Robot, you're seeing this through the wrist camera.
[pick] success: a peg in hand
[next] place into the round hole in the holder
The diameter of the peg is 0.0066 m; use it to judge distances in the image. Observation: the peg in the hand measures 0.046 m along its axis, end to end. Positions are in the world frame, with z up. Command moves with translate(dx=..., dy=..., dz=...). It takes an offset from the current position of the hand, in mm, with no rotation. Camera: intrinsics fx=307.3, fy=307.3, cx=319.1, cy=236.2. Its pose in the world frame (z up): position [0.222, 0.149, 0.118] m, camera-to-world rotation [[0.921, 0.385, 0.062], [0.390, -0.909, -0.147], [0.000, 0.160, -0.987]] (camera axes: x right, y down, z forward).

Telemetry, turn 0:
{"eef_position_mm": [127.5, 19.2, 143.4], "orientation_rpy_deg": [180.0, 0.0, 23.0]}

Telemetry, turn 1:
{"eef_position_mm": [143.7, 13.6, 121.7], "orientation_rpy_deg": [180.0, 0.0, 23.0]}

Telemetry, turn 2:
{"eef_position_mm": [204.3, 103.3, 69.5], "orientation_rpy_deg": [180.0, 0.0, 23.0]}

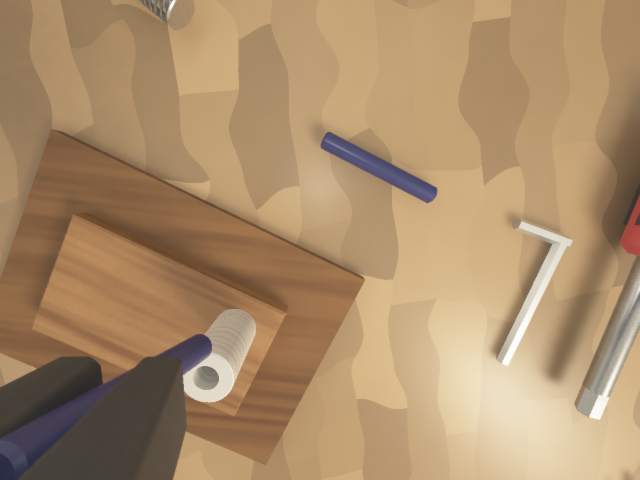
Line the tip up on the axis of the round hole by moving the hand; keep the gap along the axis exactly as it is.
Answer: translate(dx=3.8, dy=-10.0, dz=0.0)
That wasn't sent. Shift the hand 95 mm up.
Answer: translate(dx=0.0, dy=0.0, dz=95.0)
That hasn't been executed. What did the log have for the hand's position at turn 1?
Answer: [143.7, 13.6, 121.7]
